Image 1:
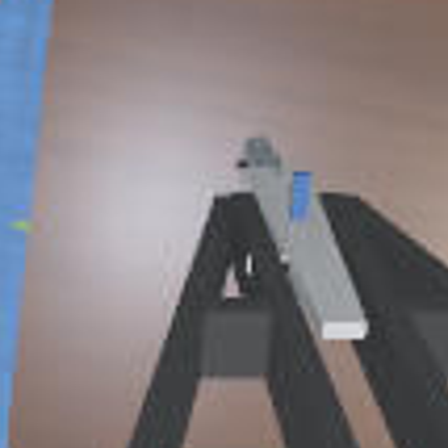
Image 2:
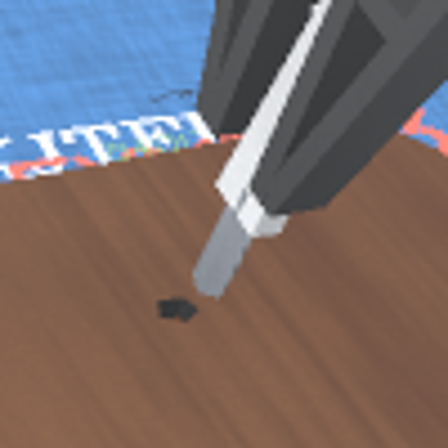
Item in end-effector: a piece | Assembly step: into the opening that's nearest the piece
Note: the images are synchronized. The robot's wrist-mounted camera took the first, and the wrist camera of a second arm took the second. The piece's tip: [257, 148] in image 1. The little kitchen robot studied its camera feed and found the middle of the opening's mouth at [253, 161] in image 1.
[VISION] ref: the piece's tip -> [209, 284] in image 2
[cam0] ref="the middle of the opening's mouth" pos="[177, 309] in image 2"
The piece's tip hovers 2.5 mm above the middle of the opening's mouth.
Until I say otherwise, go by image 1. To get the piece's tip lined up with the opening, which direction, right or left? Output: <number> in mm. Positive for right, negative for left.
-0.3

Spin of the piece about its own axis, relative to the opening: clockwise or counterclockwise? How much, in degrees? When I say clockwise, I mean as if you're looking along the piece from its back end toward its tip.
Unclear from this view: probably between 21° clockwise and 11° counterclockwise. I'd look again from closer, or from another side.

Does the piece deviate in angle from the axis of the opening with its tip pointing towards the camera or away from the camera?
away

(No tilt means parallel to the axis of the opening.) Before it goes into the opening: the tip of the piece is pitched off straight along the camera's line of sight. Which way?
Away from the lens

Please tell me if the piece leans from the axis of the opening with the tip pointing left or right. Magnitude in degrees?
left, 12°

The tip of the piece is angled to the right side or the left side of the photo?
It is angled to the left side.

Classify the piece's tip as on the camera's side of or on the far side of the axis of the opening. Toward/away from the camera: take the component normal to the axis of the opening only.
camera's side

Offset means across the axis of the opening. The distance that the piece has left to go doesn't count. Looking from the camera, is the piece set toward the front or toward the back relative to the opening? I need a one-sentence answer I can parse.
It is set toward the front.

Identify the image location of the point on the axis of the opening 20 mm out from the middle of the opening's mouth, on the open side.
[241, 242]

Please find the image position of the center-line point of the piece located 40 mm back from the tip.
[327, 295]

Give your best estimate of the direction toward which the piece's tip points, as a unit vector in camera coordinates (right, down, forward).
[0.00, -0.42, 0.91]

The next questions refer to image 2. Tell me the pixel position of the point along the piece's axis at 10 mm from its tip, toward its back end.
[245, 213]

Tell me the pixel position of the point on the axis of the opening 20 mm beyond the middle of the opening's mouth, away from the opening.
[204, 143]

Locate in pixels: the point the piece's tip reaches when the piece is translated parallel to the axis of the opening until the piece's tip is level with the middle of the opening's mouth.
[205, 304]

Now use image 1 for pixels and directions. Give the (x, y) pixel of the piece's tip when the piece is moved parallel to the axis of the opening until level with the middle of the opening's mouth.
[258, 139]

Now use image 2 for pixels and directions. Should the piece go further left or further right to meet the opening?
left

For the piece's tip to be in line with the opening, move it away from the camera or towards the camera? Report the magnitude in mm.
towards, 1.6 mm

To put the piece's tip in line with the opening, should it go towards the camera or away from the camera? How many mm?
towards, 1.6 mm
